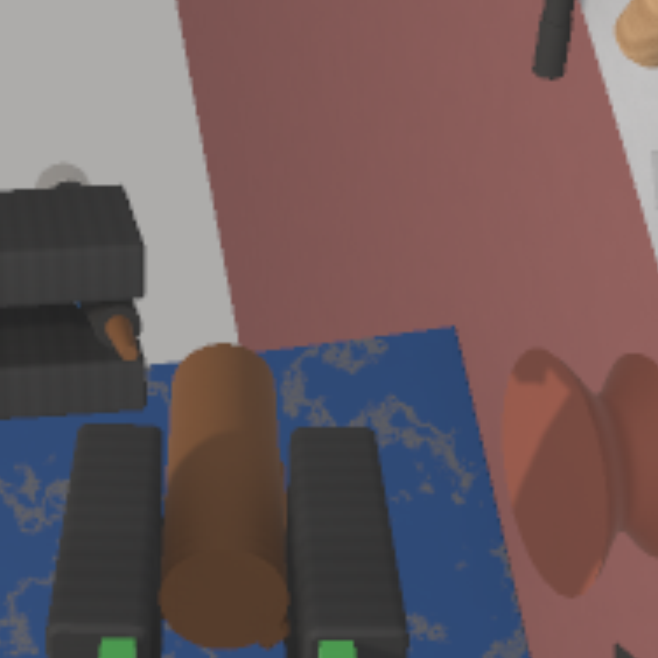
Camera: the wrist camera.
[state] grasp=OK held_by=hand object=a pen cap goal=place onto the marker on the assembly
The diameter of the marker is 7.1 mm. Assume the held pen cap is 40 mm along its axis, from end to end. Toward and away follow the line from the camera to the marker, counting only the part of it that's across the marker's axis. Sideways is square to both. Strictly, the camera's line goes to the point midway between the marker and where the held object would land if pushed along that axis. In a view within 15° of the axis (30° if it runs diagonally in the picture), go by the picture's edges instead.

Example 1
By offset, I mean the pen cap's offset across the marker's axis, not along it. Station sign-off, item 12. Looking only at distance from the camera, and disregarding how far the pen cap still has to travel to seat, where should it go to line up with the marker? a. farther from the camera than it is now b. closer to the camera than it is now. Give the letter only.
a
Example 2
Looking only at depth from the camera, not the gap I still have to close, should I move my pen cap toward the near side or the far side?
Toward the far side.
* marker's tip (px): (129, 353)
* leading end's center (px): (223, 387)
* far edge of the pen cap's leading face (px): (241, 428)
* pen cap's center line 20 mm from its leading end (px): (223, 481)
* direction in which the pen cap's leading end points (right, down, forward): [-0.01, -0.32, 0.95]
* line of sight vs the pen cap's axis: 30 degrees
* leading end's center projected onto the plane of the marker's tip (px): (178, 300)
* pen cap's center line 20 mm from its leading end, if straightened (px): (269, 475)
